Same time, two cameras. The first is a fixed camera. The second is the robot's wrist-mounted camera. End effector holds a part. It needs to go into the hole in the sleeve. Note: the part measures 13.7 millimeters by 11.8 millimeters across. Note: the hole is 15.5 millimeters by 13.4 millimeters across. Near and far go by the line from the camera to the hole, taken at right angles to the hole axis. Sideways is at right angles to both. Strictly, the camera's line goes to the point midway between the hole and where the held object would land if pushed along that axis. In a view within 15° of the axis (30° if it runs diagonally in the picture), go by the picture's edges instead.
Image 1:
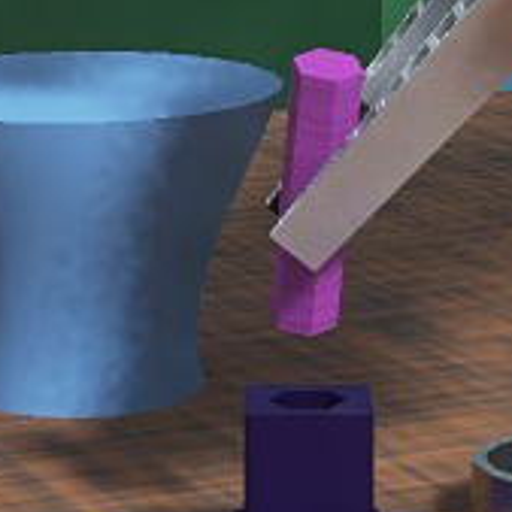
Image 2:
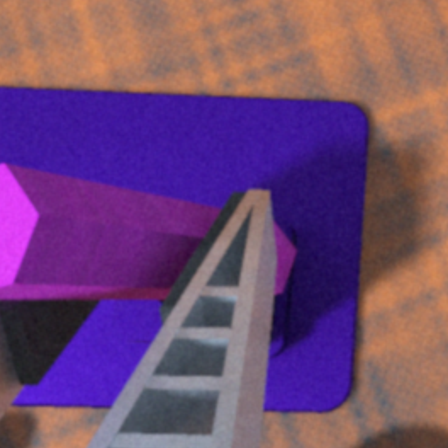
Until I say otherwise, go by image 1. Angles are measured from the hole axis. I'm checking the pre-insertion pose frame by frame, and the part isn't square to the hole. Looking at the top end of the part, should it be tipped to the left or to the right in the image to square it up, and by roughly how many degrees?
To the left, about 5°

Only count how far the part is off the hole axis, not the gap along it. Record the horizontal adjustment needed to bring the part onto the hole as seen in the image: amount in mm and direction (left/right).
1.0 mm right

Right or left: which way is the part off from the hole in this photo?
It's off to the left.

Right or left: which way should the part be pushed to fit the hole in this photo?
It should be pushed to the right.

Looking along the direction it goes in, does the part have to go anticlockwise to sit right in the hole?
Yes

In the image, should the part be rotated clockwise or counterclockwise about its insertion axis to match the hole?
counterclockwise

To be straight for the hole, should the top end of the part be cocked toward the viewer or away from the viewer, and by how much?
Away from the viewer, 16°

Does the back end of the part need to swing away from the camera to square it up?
Yes

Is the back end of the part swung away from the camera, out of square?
No

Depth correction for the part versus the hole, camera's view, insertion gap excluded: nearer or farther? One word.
nearer
